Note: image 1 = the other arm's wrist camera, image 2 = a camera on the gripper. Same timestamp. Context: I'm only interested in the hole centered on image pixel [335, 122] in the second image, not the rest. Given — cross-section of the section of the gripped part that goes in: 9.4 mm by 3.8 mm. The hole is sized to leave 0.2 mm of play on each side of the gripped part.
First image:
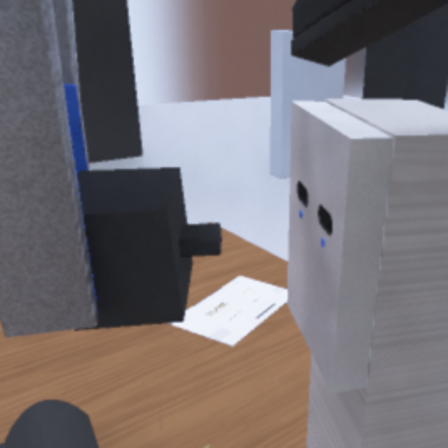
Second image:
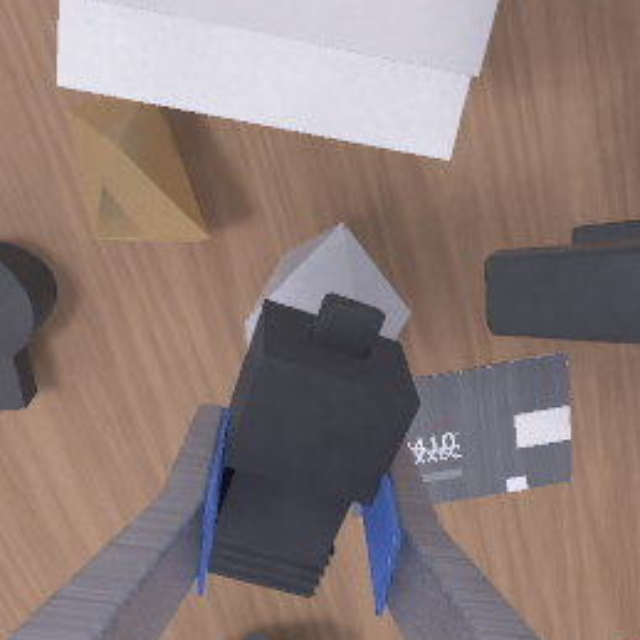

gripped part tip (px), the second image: (356, 304)
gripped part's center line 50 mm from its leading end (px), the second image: (249, 565)
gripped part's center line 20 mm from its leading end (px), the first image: (108, 244)
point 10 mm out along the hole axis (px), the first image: (279, 222)
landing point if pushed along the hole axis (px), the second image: (393, 133)

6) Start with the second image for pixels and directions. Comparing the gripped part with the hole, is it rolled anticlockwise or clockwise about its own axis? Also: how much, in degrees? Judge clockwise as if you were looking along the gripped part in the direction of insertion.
clockwise, 2 deg
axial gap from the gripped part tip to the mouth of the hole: 23 mm
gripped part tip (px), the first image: (220, 238)
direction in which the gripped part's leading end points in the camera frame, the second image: [0.33, -0.81, -0.48]
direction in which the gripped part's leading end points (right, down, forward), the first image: [0.99, -0.07, 0.15]
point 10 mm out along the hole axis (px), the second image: (320, 201)

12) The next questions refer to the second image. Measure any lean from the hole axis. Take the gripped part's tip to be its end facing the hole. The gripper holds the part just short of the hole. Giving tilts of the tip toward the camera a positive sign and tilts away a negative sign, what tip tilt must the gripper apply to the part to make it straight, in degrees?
-2°
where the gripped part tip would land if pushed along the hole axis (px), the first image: (336, 230)
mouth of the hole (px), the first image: (325, 219)

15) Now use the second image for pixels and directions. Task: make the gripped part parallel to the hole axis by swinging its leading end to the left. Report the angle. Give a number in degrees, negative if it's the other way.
+9

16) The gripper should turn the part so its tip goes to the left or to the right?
So the tip goes to the left.
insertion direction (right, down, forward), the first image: [0.95, -0.09, 0.31]
